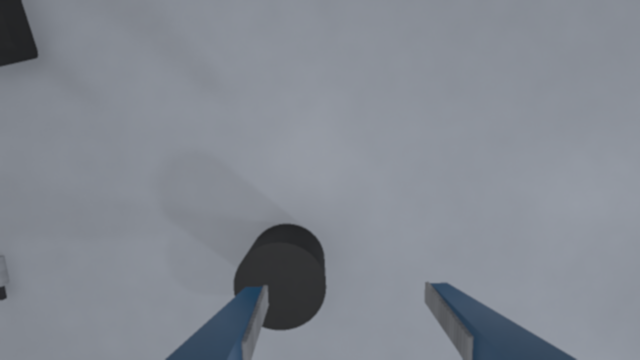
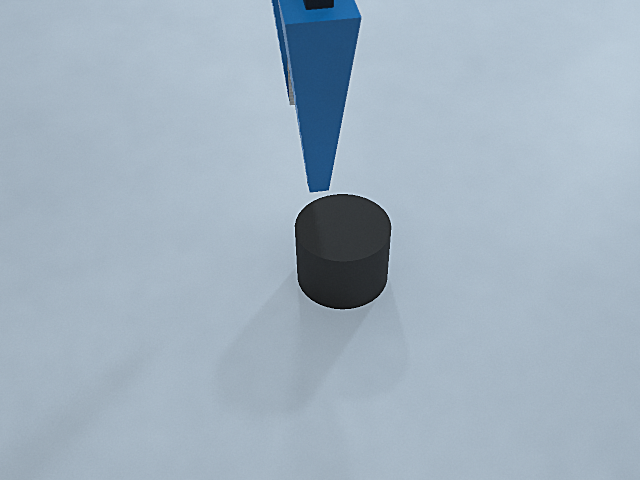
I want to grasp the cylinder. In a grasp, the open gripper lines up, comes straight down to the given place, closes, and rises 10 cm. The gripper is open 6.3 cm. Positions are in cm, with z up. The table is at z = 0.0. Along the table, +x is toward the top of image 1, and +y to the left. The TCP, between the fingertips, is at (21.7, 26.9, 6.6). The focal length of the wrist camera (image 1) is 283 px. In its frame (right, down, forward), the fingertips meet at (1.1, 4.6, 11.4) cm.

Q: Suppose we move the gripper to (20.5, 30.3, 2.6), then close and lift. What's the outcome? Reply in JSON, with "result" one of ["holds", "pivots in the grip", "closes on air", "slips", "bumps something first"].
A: {"result": "holds"}

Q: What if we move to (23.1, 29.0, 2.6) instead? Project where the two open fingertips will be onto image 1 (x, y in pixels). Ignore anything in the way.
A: (240, 231) and (358, 229)

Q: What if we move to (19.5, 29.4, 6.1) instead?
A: (212, 336) and (359, 333)

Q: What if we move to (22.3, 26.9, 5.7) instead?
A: (271, 270) and (417, 267)

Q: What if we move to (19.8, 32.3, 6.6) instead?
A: (137, 338) and (291, 335)
